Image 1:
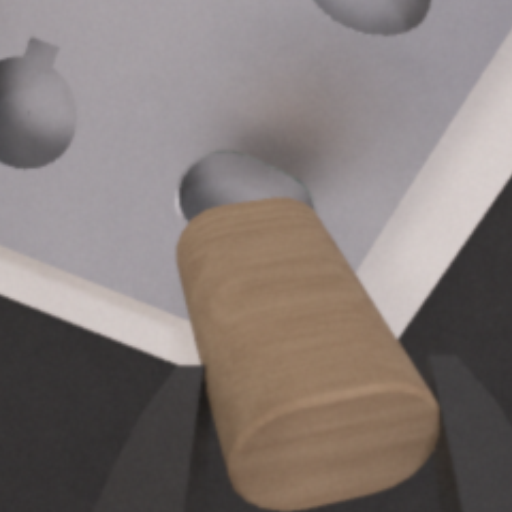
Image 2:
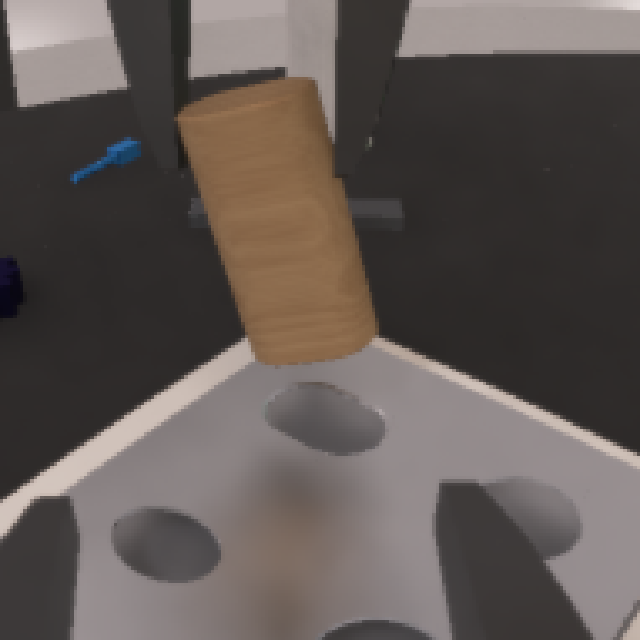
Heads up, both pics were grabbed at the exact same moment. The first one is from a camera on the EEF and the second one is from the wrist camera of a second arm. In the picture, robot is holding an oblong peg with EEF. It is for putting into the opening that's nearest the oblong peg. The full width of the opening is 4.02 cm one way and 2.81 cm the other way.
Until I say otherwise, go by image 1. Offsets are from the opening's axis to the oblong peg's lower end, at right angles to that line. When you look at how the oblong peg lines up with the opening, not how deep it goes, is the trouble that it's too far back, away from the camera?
No
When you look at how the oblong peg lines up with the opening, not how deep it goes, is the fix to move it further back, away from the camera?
Yes
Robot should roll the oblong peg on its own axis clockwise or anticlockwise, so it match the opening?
clockwise
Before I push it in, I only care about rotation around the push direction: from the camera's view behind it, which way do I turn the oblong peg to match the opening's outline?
Clockwise
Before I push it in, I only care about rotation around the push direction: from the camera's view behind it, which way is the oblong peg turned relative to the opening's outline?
Counterclockwise
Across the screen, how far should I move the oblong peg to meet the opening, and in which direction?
3.0 mm to the left
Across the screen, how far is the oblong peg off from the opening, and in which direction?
3.0 mm to the right
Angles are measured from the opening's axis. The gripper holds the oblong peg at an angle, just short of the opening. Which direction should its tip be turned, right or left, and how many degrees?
Right, 15 degrees
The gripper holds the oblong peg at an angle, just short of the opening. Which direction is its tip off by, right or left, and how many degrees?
Left, 15 degrees
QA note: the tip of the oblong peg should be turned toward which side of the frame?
Right
